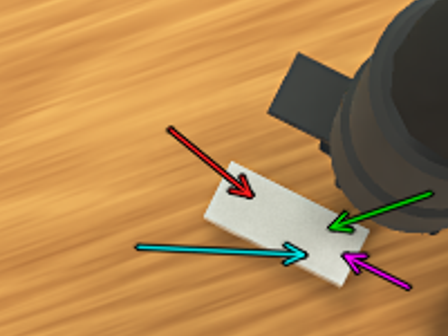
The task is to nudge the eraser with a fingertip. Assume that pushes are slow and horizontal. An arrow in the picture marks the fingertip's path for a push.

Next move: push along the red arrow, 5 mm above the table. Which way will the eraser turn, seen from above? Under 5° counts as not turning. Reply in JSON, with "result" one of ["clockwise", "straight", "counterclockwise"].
{"result": "straight"}
